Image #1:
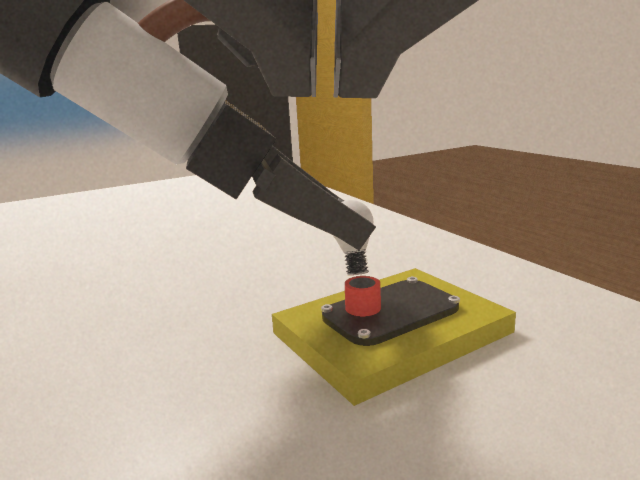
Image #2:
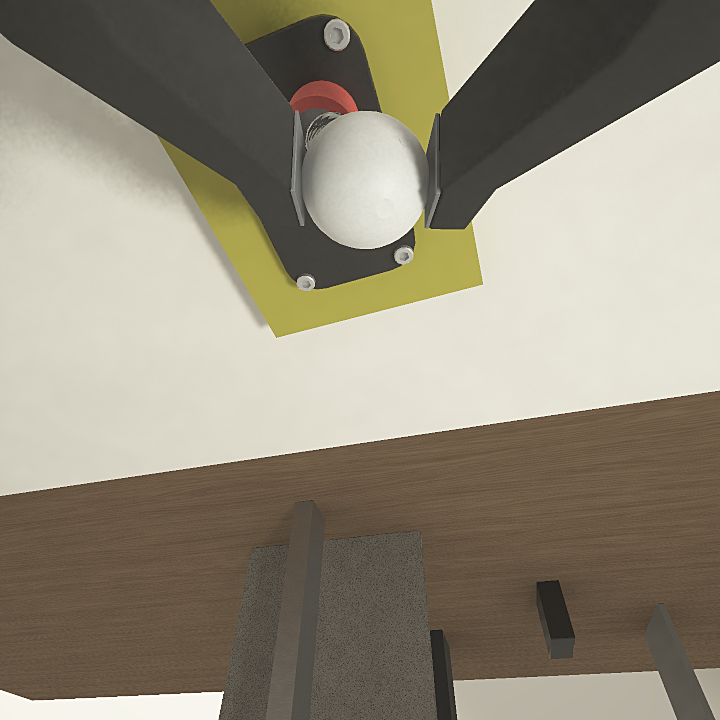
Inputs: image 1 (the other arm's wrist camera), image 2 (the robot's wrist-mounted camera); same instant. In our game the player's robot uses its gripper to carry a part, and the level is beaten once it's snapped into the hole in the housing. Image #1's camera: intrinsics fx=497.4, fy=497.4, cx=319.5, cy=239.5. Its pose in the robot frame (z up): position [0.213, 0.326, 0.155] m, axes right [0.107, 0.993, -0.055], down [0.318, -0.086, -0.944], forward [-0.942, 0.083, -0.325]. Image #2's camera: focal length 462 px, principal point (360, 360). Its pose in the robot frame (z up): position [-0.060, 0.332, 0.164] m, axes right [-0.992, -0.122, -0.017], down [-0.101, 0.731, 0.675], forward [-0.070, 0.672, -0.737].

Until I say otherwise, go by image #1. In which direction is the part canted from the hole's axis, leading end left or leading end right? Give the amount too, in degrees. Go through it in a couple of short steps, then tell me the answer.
Leading end at (357, 273)
30 mm back along its center line: (351, 223)
If it were straight, that would be at (356, 225)
The difference has a component of 5.1 px left
At about 1.73 px/mm, that's 5.1 / 1.73 = 2.9 mm
Its rear end leans asin(2.9 / 30) = 6° that way, so its leading end points right
=> 6° right
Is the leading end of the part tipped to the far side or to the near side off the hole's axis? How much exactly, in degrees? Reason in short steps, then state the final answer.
If it were straight, the part would be seen about 67° from end-on
It's seen about 83° from end-on
Its rear end leans 83 - 67 = 16° to the far side, so its leading end points to the near side
=> 16° to the near side
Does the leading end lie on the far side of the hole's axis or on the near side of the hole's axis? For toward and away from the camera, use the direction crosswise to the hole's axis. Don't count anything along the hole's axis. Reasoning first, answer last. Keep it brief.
Image #1: leading end at (357, 273), hole at (362, 282)
Image #2: leading end at (331, 140), hole at (318, 140)
Let g be the gap along the axis, d the offset away from image #1's camera, and s the offset to the right in image #1
s ≈ -2.5 mm
In image #1 it looks 5.5 mm out along the axis: 0.91 g + 0.41 d = 5.5
In image #2 it looks 3.0 mm across the axis (right is positive): 1.0 d + 0.03 s = 3.0
Solving: g = 4.7 mm, d = 3.1 mm
=> far side
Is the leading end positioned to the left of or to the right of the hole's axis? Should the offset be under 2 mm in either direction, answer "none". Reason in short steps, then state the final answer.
Leading end at (357, 273), hole at (362, 282)
Gap along the axis ≈ 4.6 mm
Pushed straight in, it lands at (357, 280)
Its miss has a component of 4.3 px left
Scale that way ≈ 1.7 px/mm
Offset = 4.3 / 1.7 = 2.5 mm
=> left
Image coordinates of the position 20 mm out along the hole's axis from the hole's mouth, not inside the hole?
(361, 250)
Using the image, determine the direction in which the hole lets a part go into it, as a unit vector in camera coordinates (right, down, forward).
[0.05, 0.94, 0.33]
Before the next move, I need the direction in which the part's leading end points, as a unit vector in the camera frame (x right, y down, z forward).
[0.13, 0.99, 0.04]
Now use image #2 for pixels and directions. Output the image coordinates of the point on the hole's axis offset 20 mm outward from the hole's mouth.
(311, 168)
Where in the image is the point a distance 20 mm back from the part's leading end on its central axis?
(352, 166)
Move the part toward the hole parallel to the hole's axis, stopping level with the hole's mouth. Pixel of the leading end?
(332, 134)
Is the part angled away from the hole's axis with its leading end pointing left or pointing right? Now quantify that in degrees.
16° left
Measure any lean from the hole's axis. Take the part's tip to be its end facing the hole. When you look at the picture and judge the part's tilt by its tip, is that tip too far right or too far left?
The tip is too far left.
